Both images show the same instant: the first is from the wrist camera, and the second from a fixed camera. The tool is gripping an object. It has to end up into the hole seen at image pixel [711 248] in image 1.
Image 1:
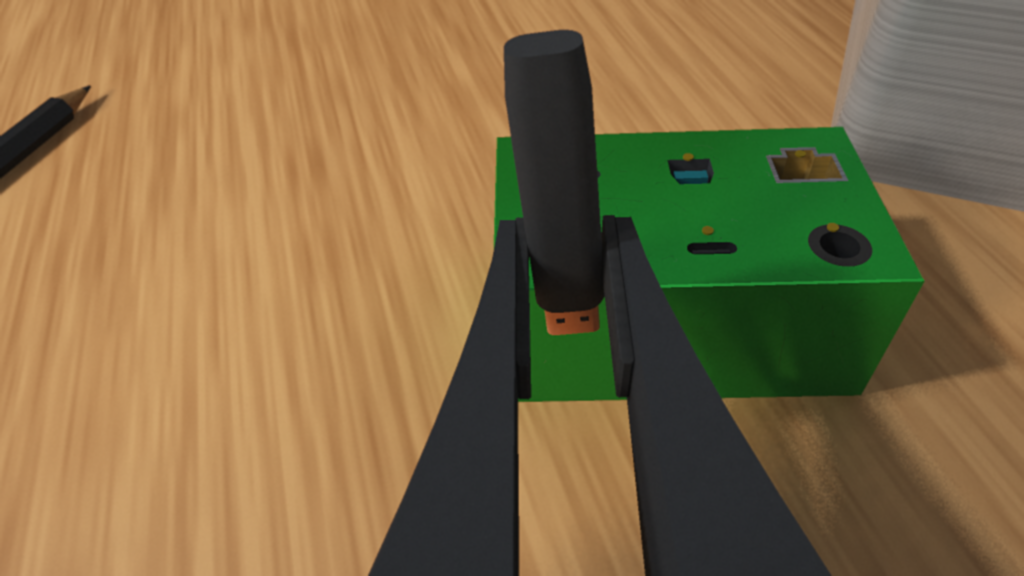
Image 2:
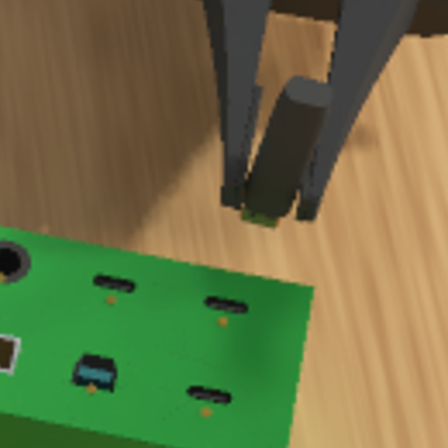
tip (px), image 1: (573, 328)
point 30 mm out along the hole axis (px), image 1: (745, 101)
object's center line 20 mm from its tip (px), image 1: (563, 229)
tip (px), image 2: (258, 220)
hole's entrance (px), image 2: (114, 283)
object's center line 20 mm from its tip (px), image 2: (279, 167)
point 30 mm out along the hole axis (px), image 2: (127, 193)
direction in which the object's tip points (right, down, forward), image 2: [-0.06, 0.54, 0.84]
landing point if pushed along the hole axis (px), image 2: (257, 228)
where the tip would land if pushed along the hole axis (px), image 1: (573, 340)

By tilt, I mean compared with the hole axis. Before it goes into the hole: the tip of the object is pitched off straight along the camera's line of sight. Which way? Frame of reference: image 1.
Toward the lens

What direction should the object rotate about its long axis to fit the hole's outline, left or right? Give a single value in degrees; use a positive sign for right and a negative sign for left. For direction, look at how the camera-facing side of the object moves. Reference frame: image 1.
0

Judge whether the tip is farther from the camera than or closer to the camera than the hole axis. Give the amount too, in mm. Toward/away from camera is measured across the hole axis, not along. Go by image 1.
25.4 mm closer

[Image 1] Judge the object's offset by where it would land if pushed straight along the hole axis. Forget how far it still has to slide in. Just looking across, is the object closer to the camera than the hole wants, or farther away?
closer

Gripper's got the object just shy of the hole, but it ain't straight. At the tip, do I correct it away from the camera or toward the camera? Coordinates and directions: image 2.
Toward

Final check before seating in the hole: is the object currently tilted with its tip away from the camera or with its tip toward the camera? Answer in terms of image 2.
It is tilted with its tip 4° away from the camera.
